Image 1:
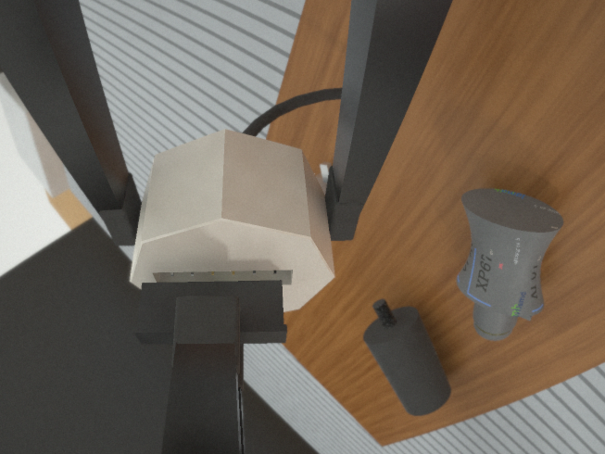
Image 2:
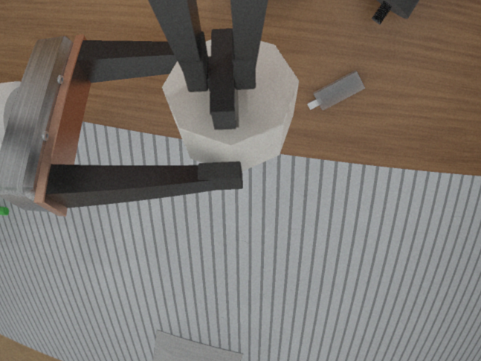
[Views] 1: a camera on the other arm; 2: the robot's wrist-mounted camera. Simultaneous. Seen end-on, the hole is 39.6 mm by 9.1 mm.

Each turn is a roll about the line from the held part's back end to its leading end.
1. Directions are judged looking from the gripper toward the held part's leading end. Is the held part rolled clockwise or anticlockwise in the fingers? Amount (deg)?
0°

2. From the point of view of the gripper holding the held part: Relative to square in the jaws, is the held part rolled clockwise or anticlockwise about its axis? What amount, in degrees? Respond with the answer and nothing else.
0°

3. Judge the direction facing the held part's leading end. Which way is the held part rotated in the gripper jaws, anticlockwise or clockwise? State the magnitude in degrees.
0°

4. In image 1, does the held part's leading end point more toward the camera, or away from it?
away
